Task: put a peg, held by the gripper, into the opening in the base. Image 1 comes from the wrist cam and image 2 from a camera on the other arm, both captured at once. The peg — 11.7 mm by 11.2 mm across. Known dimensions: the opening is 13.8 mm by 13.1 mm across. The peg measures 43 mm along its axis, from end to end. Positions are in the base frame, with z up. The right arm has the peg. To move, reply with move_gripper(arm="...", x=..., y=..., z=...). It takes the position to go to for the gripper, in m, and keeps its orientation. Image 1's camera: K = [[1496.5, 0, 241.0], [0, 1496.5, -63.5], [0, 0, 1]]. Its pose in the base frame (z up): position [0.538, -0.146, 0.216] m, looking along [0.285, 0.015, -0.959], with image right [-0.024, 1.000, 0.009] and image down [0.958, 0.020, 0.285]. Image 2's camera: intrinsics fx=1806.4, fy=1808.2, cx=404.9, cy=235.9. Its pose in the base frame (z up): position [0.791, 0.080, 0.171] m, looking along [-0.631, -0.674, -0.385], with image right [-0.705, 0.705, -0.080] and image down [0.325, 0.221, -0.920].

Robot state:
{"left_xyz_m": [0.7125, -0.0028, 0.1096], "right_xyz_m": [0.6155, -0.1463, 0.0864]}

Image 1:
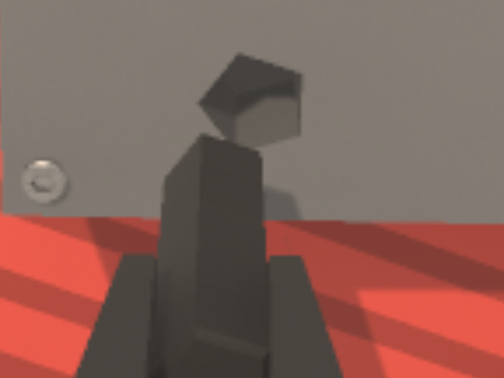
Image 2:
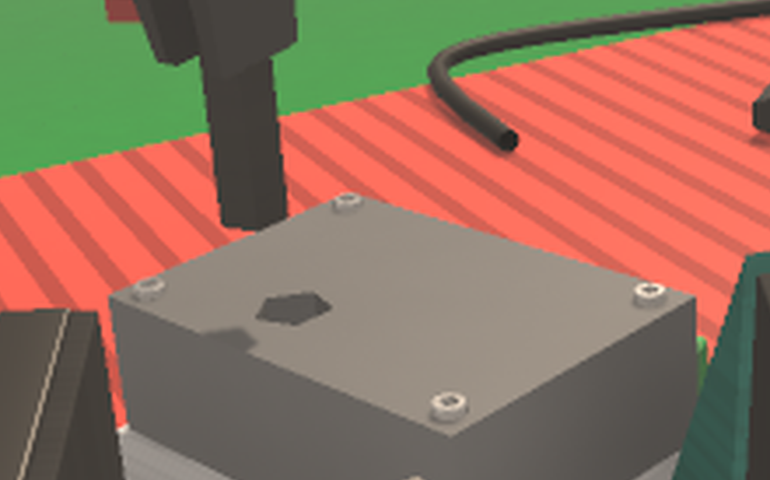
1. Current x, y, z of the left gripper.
[0.7125, -0.0028, 0.1096]
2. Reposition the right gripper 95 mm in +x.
move_gripper(arm="right", x=0.7105, y=-0.1463, z=0.0864)
